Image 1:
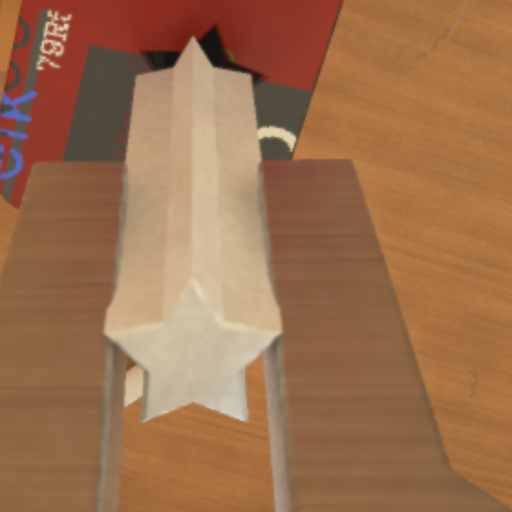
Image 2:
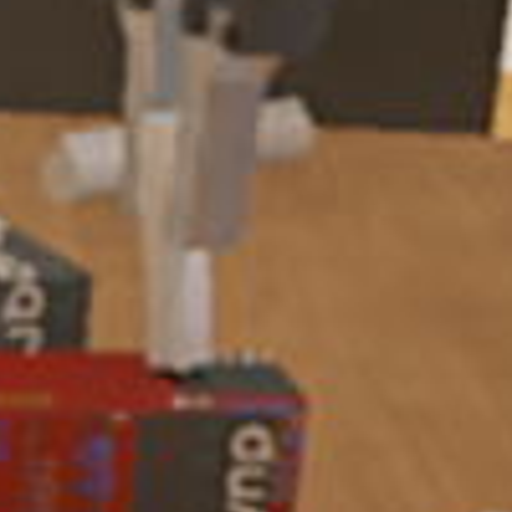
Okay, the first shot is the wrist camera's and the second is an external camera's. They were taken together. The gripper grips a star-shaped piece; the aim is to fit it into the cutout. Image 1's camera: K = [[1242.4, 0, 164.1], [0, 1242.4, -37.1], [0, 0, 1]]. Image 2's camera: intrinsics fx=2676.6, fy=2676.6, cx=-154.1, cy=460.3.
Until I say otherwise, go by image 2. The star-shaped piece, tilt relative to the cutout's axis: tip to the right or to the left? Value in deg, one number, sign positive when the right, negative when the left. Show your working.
Tip at (178, 360)
50 mm back along its center line: (168, 120)
If it were straight, that would be at (204, 115)
The difference has a component of 35.4 px to the left
At about 5.25 px/mm, that's 35.4 / 5.25 = 6.7 mm
Its back end leans asin(6.7 / 50) = 8° that way, so its tip points to the right
Final answer: 8
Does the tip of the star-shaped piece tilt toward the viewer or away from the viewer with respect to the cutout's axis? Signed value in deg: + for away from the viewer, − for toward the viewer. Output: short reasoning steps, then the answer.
If it were straight, the star-shaped piece would be seen about 71° from end-on
It's seen about 66° from end-on
Its back end leans 71 - 66 = 5° toward the viewer, so its tip points away from the viewer
Final answer: 5
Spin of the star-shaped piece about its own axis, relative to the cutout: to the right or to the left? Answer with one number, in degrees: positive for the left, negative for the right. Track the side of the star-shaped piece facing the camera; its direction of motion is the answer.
-14
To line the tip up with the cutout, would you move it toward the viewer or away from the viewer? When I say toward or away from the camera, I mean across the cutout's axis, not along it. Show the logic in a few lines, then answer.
Image 2: tip at (178, 360), cutout at (178, 372)
Image 1: tip at (193, 91), cutout at (199, 82)
Let g be the gap along the axis, d the offset away from image 2's camera, and s the offset to the right in image 2
s ≈ -0.1 mm
In image 2 it looks 2.4 mm out along the axis: 0.94 g + 0.33 d = 2.4
In image 1 it looks -0.7 mm across the axis (right is positive): 0.86 d - 0.51 s = -0.7
Solving: g = 2.9 mm, d = -0.9 mm
Final answer: away
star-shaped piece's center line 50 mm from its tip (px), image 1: (193, 355)
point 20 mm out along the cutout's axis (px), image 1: (201, 187)
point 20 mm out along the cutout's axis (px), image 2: (188, 277)
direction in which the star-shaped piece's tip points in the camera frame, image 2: [0.09, 0.90, 0.43]
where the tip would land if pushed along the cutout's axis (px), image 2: (177, 374)
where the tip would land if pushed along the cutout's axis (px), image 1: (193, 77)
